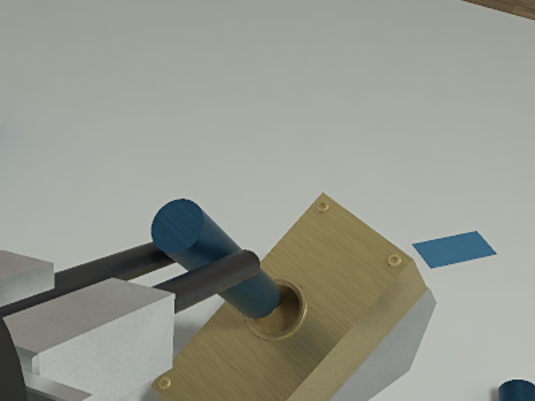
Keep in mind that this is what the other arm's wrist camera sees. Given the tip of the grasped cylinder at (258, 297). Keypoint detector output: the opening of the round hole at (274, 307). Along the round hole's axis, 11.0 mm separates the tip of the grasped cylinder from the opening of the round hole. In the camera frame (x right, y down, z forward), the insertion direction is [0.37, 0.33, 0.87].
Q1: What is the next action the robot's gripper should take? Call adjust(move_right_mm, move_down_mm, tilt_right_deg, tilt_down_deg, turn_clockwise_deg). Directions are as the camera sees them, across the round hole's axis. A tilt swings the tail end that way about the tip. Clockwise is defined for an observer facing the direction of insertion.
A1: adjust(3.4, 1.5, -1, -1, 0)
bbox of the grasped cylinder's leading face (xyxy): [236, 275, 279, 318]
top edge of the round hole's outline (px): (273, 283)
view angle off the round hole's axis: 27 degrees
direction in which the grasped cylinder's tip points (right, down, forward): [0.36, 0.31, 0.88]
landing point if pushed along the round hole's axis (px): (266, 304)
